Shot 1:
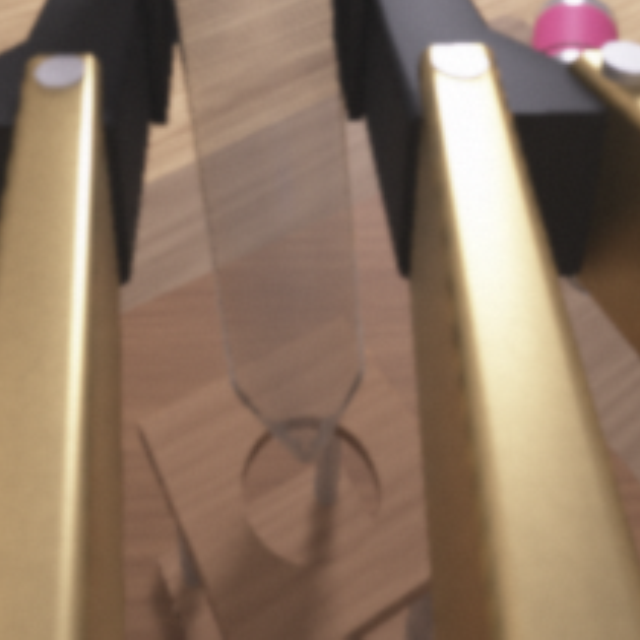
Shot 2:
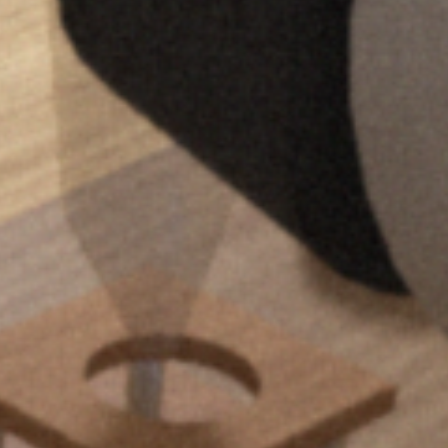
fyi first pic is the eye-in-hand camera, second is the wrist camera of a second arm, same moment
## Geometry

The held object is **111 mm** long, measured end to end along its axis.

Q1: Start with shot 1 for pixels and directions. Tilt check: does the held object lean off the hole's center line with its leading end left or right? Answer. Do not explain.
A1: Right
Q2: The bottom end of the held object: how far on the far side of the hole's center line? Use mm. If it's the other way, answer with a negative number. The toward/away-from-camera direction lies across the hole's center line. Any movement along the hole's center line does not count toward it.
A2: 4.8
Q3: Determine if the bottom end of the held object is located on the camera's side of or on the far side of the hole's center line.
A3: Far side
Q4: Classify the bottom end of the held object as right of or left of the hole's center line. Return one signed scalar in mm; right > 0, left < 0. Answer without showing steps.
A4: -0.9
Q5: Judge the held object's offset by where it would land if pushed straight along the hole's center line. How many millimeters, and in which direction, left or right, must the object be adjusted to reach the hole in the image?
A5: 0.9 mm, right
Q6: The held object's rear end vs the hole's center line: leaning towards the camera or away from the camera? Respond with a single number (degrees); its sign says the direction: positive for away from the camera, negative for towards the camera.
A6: 10
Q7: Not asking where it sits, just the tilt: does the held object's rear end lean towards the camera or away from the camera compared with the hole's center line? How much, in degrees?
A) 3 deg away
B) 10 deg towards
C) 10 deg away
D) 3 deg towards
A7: C
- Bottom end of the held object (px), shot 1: (306, 448)
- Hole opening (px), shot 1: (310, 486)
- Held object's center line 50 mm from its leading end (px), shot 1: (276, 199)
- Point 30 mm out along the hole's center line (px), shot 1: (314, 378)
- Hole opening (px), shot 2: (172, 376)
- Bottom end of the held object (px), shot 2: (157, 346)
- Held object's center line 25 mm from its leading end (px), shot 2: (145, 154)
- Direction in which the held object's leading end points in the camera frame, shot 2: [0.08, 0.92, 0.39]
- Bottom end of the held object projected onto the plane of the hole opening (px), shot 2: (156, 358)
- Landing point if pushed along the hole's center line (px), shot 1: (305, 454)
